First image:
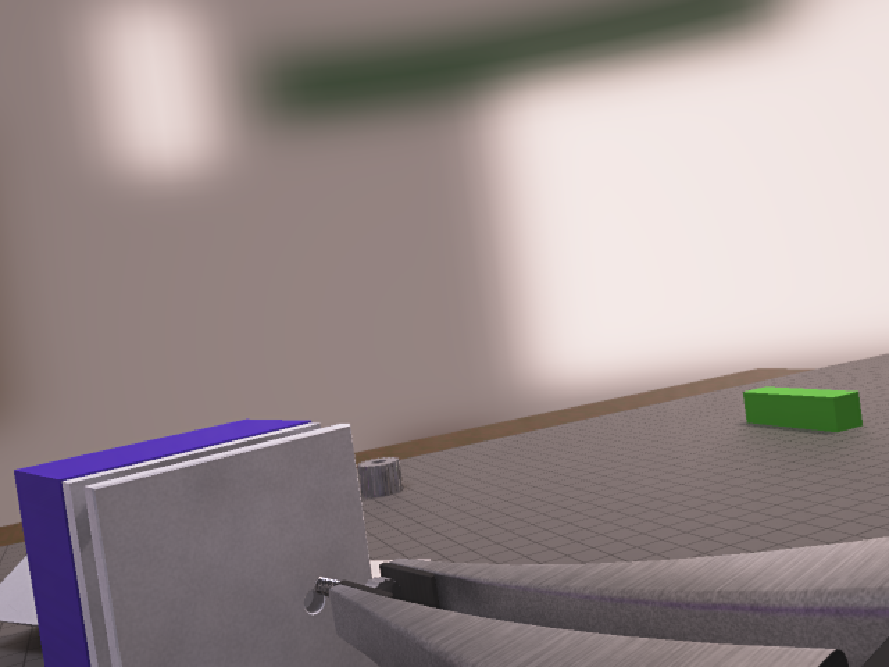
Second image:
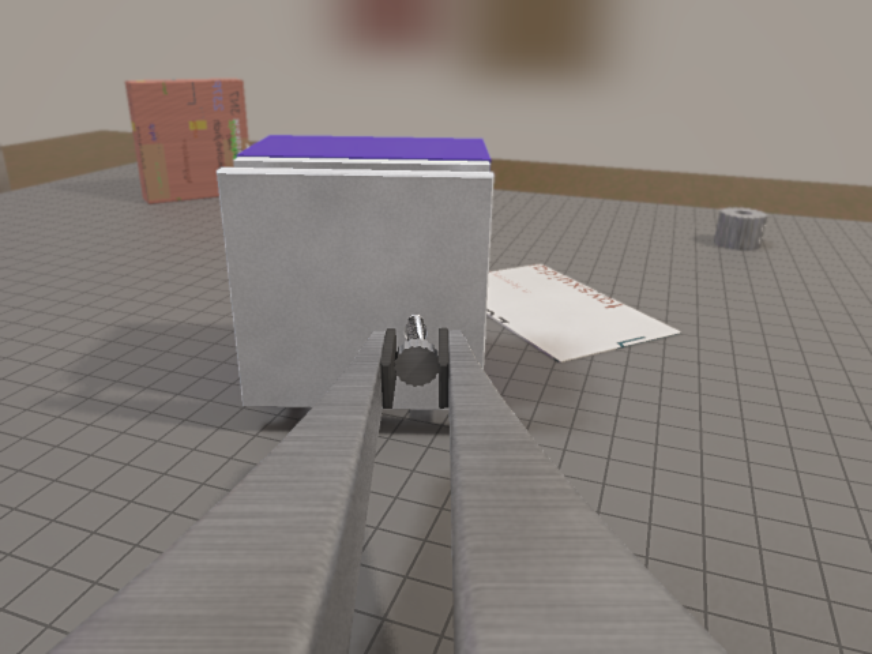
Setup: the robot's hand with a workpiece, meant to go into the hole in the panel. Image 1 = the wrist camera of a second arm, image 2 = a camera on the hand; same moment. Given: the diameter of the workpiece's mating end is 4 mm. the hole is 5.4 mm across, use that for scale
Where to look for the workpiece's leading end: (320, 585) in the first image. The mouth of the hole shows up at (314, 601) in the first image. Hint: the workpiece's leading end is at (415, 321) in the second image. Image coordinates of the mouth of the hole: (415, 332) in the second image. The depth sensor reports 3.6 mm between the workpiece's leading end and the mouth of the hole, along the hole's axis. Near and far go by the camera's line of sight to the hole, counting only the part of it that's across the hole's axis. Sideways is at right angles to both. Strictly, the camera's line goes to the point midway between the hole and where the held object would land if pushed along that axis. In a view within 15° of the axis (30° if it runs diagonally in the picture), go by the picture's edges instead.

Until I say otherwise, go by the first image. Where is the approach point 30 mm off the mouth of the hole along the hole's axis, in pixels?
(393, 627)
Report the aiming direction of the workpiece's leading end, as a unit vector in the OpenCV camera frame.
[-0.70, 0.07, 0.71]
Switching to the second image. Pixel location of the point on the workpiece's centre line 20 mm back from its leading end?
(416, 358)
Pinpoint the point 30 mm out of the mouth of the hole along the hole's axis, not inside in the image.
(410, 391)
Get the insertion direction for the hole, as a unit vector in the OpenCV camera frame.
[0.02, -0.40, 0.91]
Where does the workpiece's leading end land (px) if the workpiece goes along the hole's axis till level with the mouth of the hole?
(416, 315)
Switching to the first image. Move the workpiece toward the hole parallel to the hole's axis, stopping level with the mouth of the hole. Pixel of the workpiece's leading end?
(312, 582)
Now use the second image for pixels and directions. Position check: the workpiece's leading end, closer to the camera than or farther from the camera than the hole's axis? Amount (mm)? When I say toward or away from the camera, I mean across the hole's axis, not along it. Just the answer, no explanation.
Closer, 4.4 mm
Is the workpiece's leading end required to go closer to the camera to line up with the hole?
No
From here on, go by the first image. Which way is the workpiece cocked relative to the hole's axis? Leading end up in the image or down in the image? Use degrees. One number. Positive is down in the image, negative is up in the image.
1
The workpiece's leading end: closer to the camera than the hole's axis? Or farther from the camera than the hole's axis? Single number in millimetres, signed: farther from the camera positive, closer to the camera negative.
-2.3
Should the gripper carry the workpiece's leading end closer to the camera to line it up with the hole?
No
